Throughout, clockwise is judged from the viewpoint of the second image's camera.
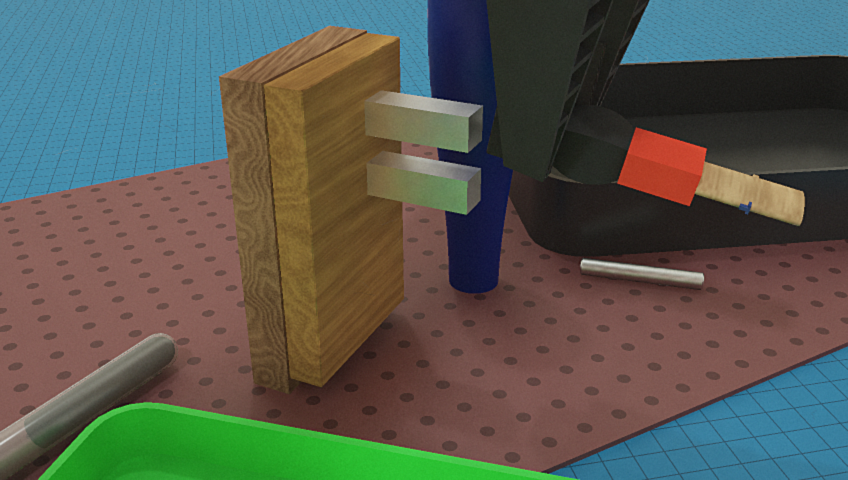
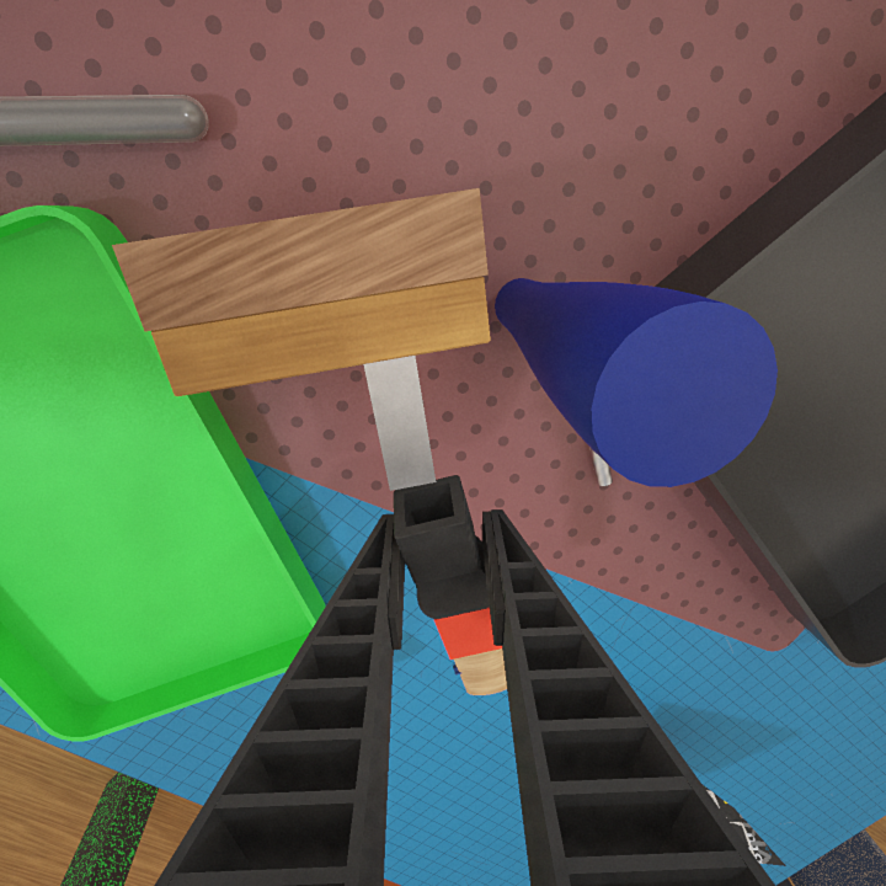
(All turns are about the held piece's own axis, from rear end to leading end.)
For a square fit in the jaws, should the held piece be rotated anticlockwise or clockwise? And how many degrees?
clockwise, 4 deg
